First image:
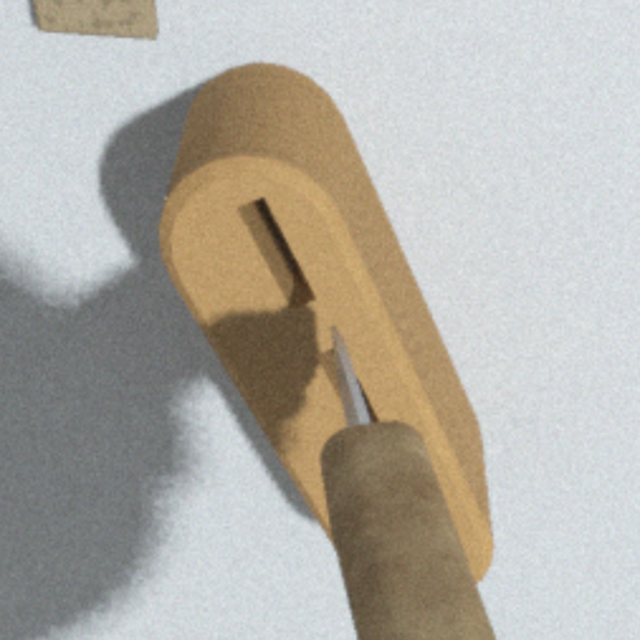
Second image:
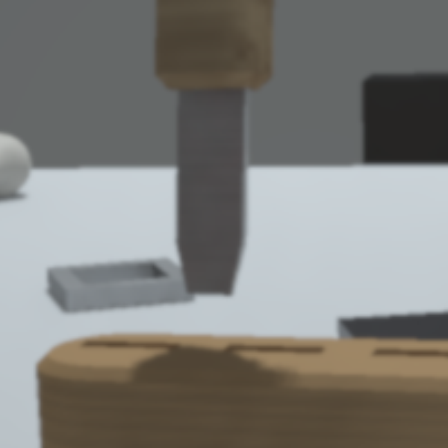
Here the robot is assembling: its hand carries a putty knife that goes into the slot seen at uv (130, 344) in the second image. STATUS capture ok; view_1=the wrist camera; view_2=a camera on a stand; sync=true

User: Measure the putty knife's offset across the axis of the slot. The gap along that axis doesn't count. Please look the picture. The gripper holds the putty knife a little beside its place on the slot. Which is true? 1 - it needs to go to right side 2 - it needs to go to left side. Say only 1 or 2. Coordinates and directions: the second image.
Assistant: 2
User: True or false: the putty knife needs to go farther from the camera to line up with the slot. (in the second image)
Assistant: True
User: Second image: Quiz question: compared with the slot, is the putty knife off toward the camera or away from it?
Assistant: Toward it
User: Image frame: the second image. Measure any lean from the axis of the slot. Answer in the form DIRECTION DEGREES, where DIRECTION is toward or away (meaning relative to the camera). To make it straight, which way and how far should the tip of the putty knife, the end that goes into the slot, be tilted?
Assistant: away 9
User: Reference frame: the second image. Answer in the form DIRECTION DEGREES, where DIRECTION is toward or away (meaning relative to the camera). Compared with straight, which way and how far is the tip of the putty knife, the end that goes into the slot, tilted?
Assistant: toward 9
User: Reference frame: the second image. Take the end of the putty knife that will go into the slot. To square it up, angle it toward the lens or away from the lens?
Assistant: Away from the lens
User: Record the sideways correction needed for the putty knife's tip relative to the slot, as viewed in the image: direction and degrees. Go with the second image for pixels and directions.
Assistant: Right, 3°
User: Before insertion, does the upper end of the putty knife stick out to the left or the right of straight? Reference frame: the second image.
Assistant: right
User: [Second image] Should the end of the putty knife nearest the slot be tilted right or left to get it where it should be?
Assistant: right
